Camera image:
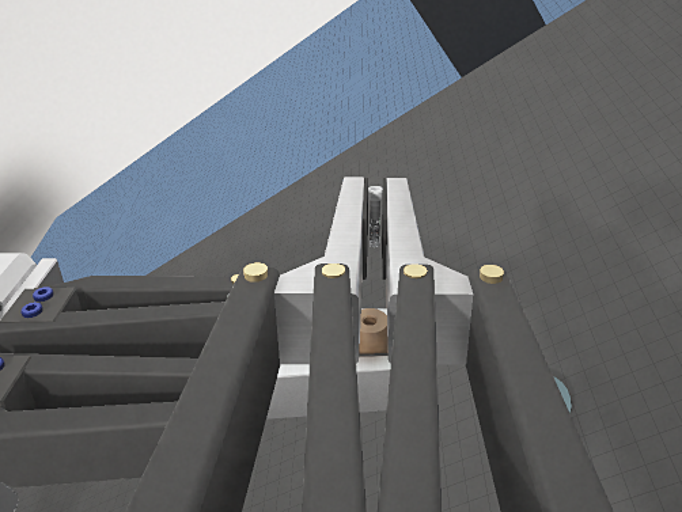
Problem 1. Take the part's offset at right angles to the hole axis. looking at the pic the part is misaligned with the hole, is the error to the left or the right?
to the right
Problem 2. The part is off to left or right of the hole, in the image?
Right
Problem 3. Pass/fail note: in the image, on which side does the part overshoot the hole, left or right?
Right
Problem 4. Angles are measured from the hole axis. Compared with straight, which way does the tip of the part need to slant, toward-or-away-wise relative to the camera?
Away from the camera
